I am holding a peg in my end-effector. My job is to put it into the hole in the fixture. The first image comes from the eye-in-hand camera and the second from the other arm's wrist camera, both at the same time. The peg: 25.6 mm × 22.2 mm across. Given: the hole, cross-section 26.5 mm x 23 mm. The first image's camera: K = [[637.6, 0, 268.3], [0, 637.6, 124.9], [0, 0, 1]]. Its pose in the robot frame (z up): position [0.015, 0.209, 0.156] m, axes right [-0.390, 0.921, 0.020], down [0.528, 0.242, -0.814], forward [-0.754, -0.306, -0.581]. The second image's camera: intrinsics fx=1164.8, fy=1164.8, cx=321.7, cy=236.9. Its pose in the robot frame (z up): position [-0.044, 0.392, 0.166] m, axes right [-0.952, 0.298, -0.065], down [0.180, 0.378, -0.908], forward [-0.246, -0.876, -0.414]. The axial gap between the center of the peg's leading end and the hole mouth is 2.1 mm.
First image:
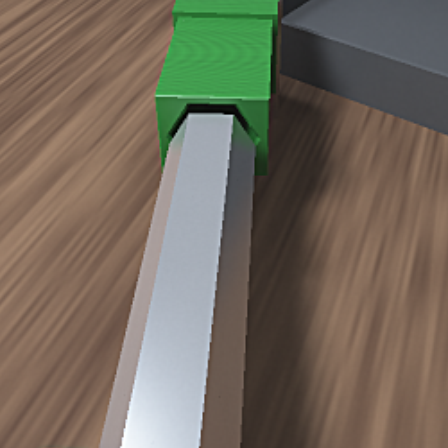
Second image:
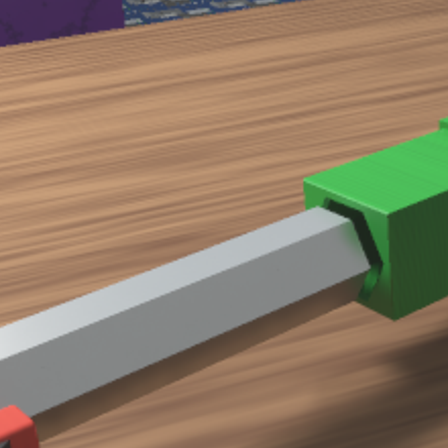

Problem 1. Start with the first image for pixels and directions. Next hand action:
It's lined up and straight, so push it straight in.
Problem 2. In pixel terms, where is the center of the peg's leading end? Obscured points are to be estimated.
(212, 142)
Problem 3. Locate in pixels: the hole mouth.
(213, 137)
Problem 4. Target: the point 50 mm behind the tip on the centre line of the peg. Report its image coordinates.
(194, 269)
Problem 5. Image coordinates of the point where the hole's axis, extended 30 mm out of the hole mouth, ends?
(203, 205)
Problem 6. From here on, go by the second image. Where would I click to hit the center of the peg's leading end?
(340, 251)
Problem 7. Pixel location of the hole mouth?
(346, 249)
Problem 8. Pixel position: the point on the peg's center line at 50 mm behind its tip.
(174, 320)
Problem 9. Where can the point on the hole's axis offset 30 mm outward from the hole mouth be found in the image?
(251, 288)
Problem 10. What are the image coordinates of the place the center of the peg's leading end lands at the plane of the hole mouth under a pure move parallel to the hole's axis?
(346, 249)
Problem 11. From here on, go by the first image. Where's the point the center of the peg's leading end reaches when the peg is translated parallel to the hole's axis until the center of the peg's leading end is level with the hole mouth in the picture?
(213, 137)
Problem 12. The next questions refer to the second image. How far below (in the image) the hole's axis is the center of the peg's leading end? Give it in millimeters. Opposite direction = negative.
0.0
